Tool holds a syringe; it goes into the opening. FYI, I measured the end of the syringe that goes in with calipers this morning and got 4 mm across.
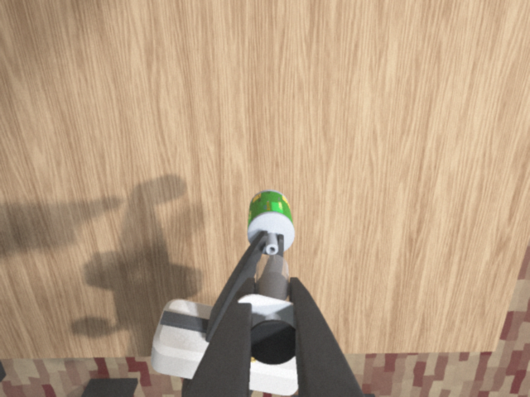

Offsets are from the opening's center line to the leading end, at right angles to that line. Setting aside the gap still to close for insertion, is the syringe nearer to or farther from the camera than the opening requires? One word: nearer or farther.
nearer
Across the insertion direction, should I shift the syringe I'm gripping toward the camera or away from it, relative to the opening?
I should shift it away from the camera.
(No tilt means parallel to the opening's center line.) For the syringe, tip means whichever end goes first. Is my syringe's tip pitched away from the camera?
Yes.
